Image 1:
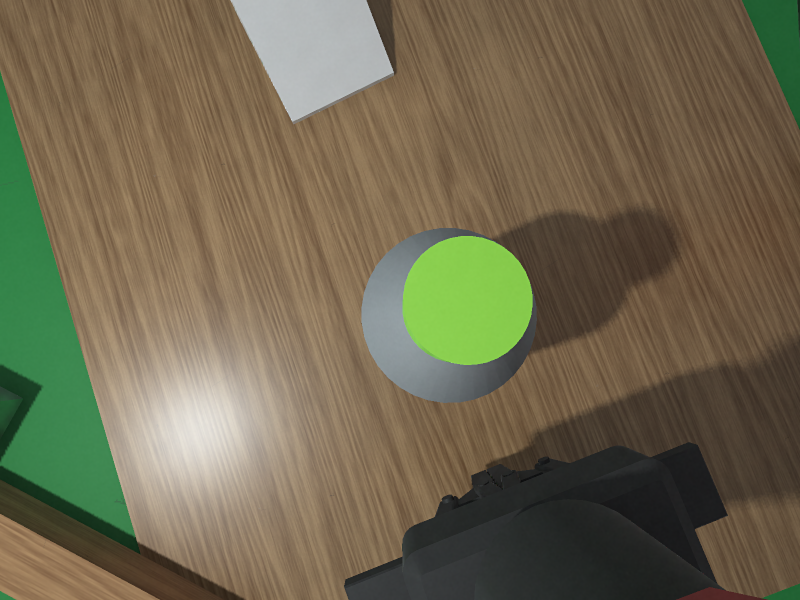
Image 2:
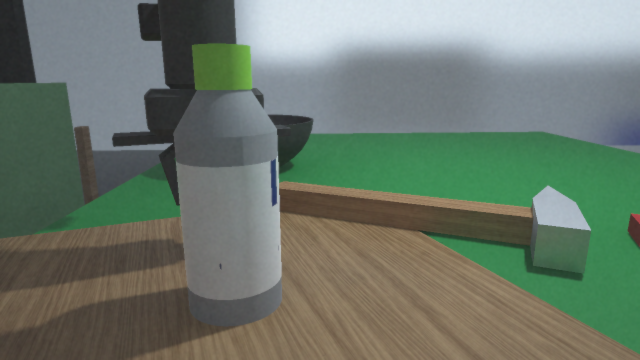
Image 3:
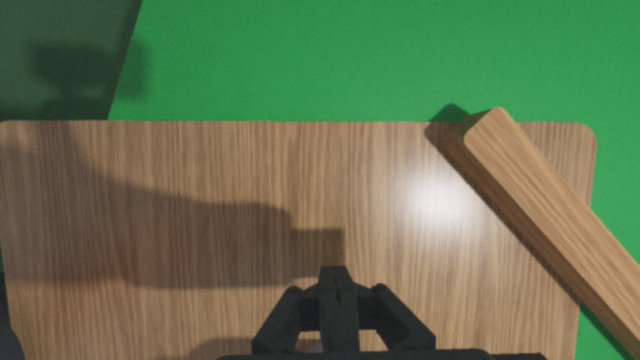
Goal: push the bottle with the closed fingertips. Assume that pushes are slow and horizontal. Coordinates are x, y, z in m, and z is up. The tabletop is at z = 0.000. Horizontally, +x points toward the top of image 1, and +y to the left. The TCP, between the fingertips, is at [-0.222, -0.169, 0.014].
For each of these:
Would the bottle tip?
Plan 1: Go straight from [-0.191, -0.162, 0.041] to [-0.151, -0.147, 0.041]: No.
